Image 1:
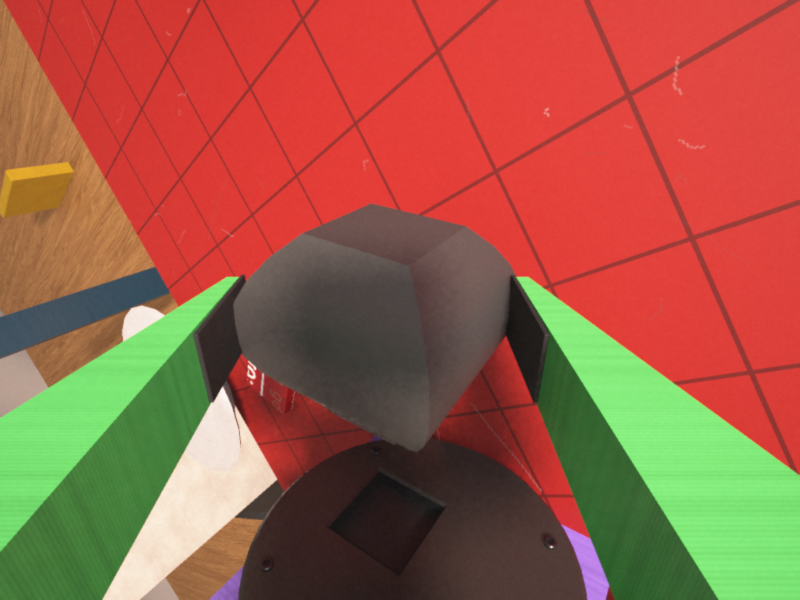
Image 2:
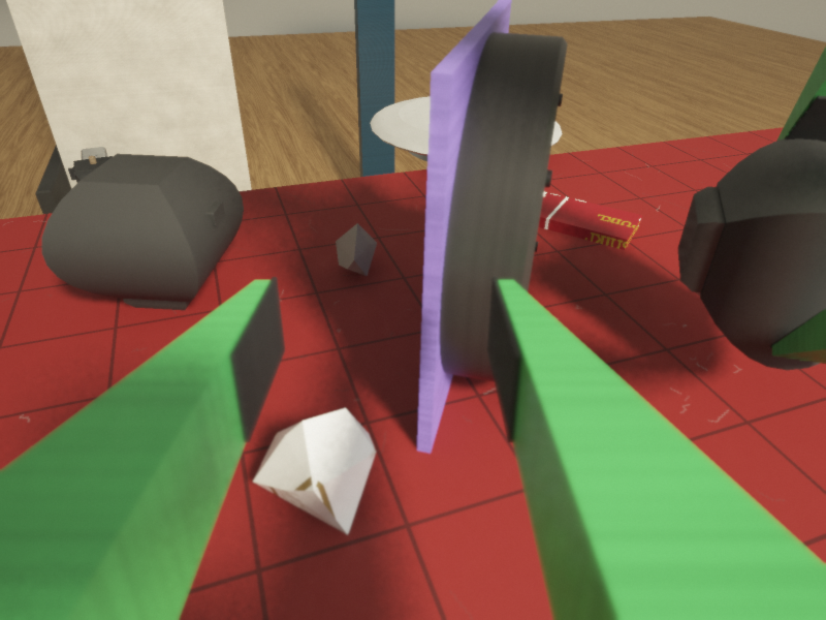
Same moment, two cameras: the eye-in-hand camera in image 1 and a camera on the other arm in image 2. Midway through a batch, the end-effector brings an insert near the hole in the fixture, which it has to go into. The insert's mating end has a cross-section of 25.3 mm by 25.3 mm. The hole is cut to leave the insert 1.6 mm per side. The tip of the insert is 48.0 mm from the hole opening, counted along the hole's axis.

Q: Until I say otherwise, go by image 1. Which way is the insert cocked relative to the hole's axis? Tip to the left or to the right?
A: Left
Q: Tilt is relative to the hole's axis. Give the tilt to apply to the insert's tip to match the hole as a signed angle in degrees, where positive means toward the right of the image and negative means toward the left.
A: +2°
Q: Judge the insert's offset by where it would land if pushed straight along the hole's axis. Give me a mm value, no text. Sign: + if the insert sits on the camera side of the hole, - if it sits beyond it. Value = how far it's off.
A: 0.7
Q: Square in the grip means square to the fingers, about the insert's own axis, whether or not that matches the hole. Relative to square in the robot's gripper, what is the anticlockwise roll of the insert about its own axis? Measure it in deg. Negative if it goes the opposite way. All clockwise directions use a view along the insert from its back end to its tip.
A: -32
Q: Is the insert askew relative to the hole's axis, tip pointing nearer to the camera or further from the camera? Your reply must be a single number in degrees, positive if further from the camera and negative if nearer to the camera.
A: 4
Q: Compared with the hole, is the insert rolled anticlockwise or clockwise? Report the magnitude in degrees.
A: Anticlockwise, 2 deg
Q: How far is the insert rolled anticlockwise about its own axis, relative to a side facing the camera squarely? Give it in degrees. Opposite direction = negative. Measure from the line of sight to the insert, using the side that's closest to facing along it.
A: -33
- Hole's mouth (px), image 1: x=387, y=514
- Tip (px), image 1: x=382, y=406
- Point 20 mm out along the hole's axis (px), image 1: x=386, y=472
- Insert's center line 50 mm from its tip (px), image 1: x=386, y=249
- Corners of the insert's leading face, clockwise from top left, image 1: x=332, y=413, x=374, y=374, x=430, y=399, x=393, y=444
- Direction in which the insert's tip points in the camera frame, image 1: [-0.04, 0.86, 0.50]
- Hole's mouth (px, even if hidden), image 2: x=538, y=221
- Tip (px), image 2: x=687, y=236
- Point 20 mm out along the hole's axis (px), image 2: x=598, y=228
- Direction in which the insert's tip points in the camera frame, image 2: [-0.95, -0.17, 0.26]
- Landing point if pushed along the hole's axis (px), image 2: x=539, y=218
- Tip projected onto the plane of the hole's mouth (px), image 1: x=385, y=516
